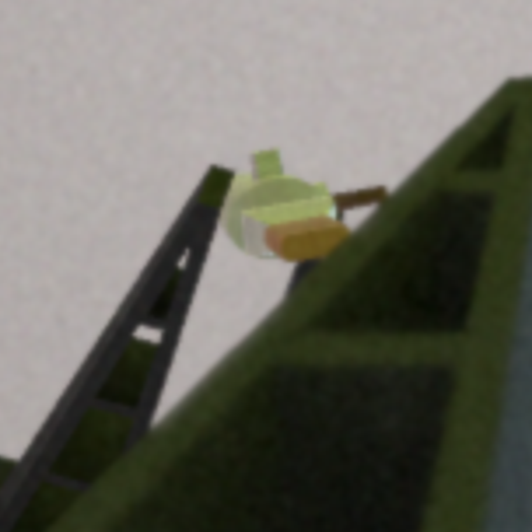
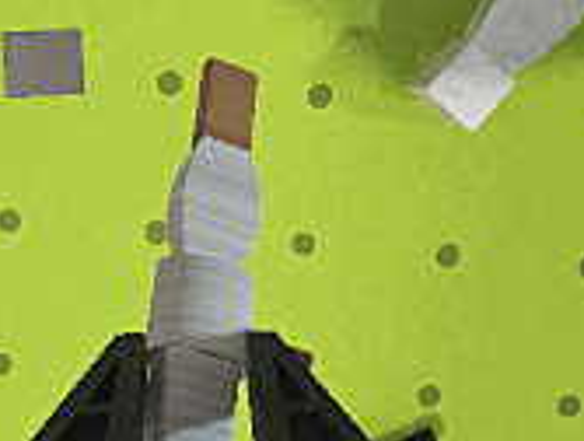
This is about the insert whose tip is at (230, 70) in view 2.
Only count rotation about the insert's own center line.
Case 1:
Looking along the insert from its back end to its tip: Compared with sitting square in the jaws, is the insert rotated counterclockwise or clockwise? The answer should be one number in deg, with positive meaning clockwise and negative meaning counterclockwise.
26
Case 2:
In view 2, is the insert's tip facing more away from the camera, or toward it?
away
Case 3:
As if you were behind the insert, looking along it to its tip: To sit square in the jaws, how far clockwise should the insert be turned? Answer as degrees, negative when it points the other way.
-26
